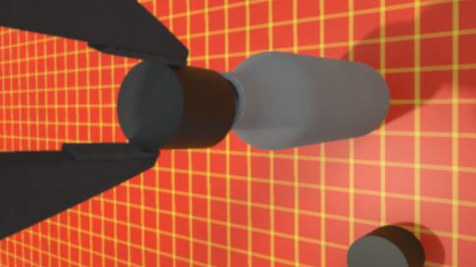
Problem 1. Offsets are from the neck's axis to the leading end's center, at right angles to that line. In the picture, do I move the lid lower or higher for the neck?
Move it higher in the picture.
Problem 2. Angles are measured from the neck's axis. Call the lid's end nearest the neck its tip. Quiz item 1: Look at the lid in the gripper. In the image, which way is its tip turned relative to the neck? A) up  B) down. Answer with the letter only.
B
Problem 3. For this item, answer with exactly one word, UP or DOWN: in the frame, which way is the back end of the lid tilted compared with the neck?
UP
